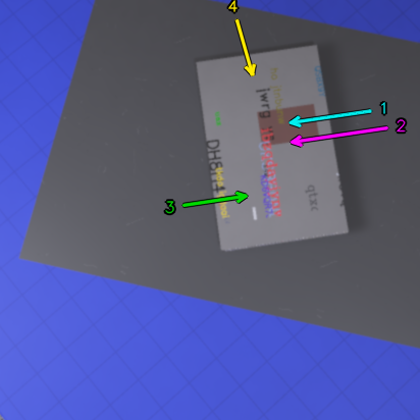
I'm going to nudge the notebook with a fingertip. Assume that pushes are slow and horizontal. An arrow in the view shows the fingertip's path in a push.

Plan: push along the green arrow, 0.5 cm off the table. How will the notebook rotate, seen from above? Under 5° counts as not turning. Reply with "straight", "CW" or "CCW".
CCW
